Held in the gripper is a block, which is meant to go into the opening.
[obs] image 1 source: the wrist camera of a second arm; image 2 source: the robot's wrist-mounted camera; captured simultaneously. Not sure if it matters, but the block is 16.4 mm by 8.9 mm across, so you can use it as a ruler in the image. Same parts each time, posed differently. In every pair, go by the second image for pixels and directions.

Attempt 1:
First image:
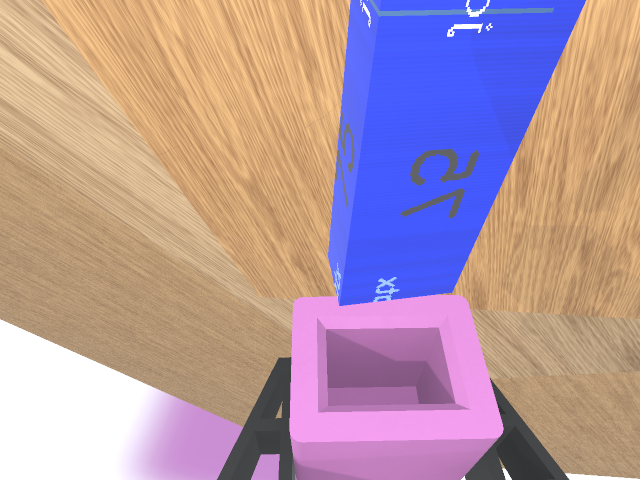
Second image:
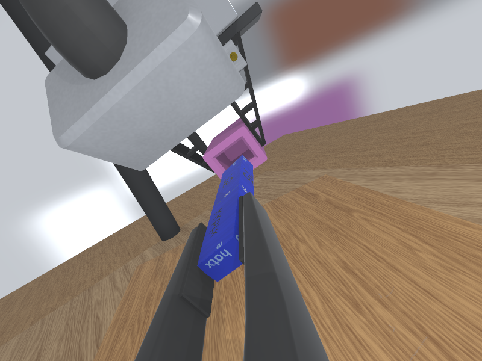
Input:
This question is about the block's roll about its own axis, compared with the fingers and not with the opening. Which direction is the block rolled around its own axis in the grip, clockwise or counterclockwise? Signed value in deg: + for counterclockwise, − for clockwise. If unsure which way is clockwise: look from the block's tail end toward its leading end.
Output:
9
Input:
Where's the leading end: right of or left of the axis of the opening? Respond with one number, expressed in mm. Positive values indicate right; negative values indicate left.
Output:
2.3
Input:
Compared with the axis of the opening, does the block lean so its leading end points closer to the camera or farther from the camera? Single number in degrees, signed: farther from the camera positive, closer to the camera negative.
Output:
-1
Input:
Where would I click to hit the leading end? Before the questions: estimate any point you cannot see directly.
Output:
(237, 169)
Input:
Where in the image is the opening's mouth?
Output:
(235, 158)
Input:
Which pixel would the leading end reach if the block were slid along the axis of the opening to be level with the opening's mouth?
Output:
(238, 155)

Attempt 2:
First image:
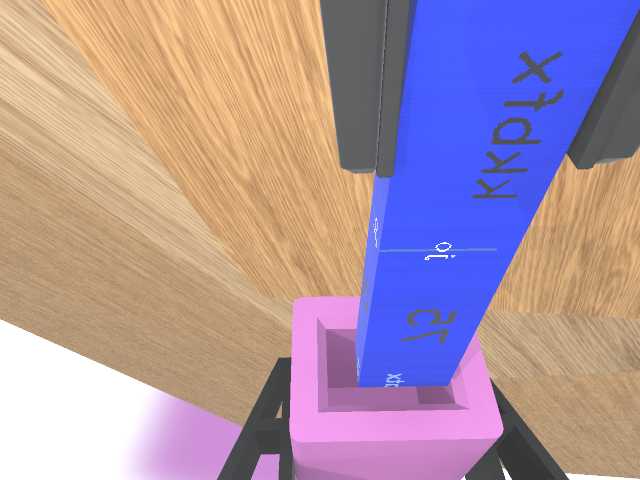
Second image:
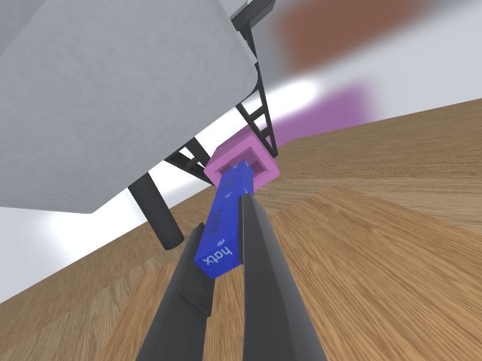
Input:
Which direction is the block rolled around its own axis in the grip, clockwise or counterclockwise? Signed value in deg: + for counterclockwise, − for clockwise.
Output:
0
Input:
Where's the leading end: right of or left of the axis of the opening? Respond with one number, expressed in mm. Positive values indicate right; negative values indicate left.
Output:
-2.3
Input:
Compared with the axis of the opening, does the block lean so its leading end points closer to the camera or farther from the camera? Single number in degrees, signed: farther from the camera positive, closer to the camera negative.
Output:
0
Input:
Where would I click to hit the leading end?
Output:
(237, 172)
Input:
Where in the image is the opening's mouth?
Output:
(241, 172)
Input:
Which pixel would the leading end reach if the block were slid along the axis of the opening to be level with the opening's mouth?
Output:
(237, 172)
